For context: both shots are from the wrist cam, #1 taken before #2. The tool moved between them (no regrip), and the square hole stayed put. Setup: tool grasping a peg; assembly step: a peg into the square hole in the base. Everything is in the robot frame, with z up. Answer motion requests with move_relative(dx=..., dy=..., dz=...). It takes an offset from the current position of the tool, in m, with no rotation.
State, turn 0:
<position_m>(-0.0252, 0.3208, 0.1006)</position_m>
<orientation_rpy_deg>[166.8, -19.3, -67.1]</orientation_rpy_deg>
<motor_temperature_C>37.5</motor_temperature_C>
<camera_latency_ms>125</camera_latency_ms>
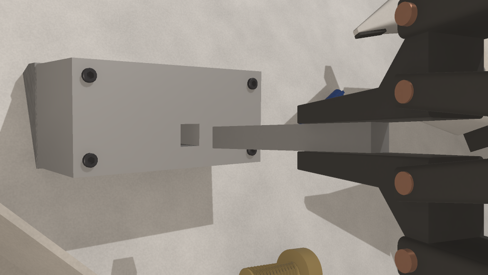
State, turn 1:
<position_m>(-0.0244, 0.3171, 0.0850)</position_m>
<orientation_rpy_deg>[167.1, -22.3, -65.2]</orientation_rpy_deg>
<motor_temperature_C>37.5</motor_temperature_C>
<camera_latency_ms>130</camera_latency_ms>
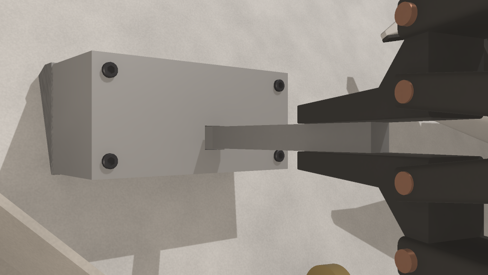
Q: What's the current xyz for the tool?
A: (-0.0244, 0.3171, 0.0850)

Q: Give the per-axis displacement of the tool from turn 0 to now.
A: (0.0008, -0.0037, -0.0156)

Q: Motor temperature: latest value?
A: 37.5 C

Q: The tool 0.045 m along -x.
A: move_relative(dx=-0.0450, dy=0.0000, dz=0.0000)
